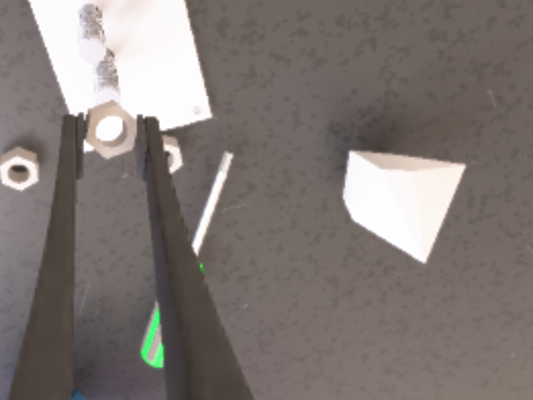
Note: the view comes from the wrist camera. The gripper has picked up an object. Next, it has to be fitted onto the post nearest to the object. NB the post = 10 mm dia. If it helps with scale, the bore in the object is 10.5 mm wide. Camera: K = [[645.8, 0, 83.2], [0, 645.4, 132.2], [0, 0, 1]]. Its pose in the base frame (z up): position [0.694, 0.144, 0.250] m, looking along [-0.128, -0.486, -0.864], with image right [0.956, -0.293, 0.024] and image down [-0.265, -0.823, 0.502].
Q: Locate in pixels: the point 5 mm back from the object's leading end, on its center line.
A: (110, 129)

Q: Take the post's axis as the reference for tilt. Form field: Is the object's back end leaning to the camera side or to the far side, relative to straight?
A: The back end leans 15° to the camera side.

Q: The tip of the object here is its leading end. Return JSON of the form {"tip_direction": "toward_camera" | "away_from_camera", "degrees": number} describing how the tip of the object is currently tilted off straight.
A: {"tip_direction": "away_from_camera", "degrees": 15}

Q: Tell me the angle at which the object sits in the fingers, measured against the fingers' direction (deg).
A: 21

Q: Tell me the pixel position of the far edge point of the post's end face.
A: (109, 111)

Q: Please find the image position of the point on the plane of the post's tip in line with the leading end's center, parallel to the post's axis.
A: (104, 98)

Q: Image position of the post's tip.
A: (108, 99)

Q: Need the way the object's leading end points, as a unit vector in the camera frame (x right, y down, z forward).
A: [-0.15, -0.25, 0.96]

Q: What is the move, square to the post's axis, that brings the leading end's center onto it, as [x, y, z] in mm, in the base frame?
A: [1.2, -0.8, 0.0]

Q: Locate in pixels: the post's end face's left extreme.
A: (95, 101)

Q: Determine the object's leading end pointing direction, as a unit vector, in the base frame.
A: [-0.19, -0.22, -0.96]

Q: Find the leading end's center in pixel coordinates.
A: (107, 125)

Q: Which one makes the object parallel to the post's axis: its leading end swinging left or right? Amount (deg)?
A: 9° right

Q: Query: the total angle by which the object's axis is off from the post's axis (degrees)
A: 17
